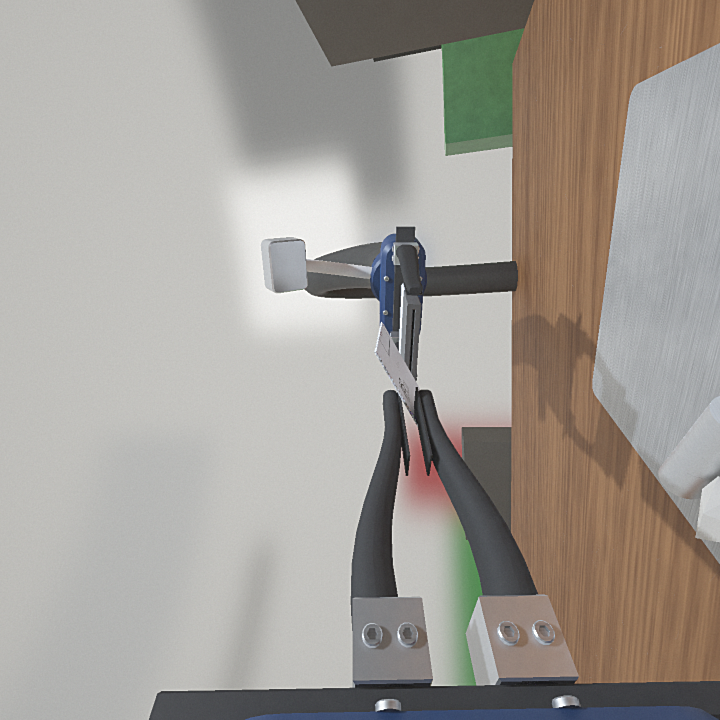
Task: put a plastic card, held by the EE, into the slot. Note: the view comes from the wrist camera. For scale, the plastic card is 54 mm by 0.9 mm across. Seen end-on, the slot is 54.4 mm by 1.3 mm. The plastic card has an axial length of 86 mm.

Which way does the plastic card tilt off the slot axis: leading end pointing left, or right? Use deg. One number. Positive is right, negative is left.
0
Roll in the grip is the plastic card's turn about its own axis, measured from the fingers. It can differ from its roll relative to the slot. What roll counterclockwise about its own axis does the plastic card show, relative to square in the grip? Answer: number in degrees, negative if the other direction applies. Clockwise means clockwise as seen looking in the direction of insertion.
+30
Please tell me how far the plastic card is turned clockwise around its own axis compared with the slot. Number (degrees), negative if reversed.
-31
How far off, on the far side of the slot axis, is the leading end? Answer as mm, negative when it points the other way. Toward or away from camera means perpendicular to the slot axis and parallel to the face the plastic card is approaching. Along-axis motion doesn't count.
-1.8
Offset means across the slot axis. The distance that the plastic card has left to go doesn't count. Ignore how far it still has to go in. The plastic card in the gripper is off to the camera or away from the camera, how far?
To the camera, 1.8 mm.
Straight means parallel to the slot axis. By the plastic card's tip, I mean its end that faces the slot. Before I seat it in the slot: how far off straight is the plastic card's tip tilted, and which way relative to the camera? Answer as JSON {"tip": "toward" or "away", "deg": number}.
{"tip": "away", "deg": 11}
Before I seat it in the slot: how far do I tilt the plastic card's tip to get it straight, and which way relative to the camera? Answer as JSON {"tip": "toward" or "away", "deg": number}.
{"tip": "toward", "deg": 11}
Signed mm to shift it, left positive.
-7.1 mm
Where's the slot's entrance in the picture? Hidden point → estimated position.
(411, 348)
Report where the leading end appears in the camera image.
(402, 359)
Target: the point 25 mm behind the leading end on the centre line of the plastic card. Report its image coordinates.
(403, 369)
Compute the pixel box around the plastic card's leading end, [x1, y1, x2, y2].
[382, 323, 422, 393]
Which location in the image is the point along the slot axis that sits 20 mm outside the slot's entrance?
(414, 361)
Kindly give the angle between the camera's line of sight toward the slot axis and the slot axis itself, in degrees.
24
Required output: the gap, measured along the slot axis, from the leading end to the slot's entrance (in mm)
17.4
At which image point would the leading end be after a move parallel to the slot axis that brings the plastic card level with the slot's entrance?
(400, 348)
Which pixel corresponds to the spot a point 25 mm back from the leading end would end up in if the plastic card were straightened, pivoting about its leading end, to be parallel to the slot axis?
(405, 377)
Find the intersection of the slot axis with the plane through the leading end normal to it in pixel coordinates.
(414, 359)
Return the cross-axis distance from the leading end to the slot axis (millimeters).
7.3
